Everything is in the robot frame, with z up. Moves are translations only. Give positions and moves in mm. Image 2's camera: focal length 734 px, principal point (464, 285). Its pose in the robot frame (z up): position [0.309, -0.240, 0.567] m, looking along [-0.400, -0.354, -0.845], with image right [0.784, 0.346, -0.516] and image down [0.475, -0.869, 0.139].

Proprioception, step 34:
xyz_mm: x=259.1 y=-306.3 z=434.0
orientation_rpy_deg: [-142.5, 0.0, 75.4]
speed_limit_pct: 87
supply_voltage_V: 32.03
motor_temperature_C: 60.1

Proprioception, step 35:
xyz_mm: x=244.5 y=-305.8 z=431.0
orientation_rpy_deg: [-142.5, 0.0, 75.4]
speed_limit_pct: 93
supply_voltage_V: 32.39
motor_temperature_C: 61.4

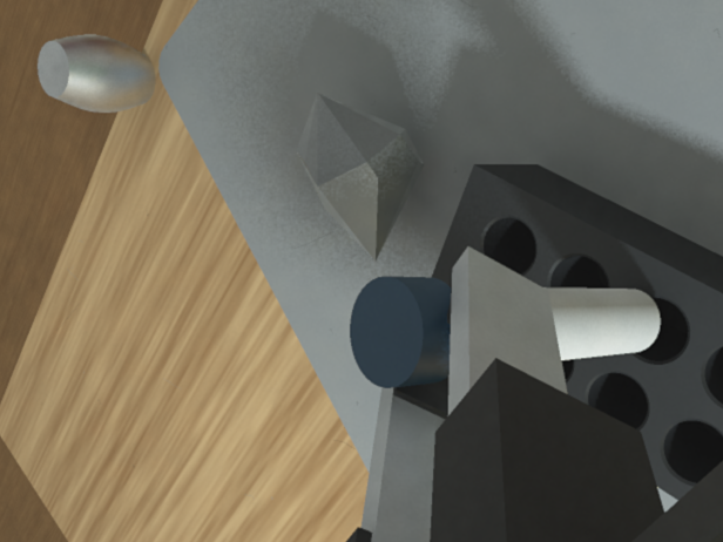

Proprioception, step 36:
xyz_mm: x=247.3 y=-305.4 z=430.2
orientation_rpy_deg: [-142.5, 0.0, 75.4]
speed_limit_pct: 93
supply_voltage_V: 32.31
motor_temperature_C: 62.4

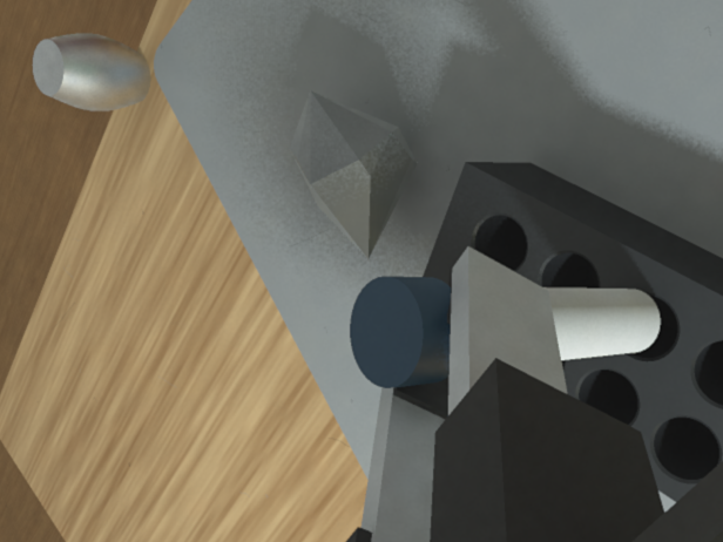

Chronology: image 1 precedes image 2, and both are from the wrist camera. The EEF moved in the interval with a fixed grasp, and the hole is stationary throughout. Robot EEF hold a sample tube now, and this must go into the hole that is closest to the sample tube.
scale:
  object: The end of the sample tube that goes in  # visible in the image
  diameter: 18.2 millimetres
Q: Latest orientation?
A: [-142.5, 0.0, 75.4]
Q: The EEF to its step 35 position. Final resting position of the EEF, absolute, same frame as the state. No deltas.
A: x=244.5 y=-305.8 z=431.0
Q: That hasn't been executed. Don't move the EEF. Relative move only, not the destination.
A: x=0.0 y=0.0 z=0.0
